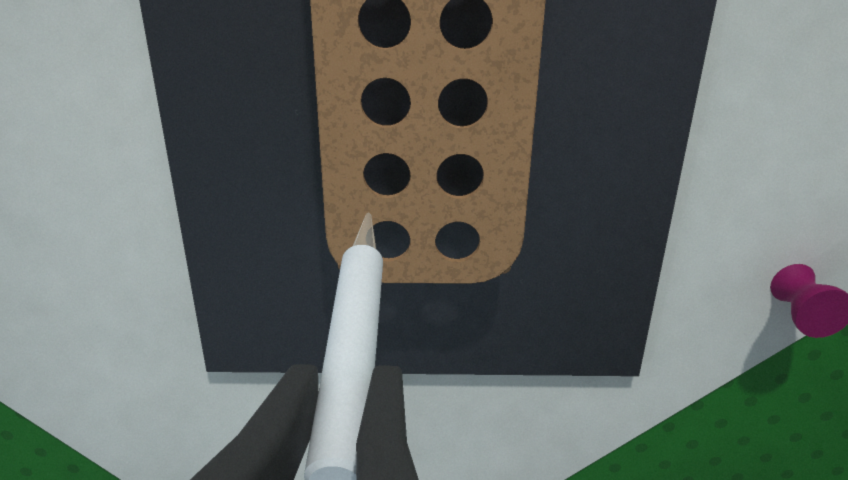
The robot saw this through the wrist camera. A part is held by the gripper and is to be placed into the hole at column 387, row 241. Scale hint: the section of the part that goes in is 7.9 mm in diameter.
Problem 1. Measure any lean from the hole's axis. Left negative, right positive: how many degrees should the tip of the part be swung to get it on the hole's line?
2°
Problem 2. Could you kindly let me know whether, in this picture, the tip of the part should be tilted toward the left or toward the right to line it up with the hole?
The tip should be tilted toward the right.
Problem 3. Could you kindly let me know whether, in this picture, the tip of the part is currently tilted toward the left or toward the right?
The tip is tilted toward the left.
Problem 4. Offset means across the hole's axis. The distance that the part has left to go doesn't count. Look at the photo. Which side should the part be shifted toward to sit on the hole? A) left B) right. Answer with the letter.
B
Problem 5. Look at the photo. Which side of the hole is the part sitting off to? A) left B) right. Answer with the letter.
A
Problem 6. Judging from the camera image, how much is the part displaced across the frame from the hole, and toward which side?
7.2 mm toward the left
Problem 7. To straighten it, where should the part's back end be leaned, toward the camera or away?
It should be leaned toward the camera.
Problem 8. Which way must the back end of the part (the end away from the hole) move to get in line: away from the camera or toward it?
Toward it
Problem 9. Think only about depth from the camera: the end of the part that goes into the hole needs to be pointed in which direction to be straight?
Away from the camera
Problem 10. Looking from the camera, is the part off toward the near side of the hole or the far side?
Near side
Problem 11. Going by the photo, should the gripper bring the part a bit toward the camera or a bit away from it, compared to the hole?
A bit away from the camera, 13.1 mm.
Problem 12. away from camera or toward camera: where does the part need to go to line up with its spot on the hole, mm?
away from camera, 13.1 mm
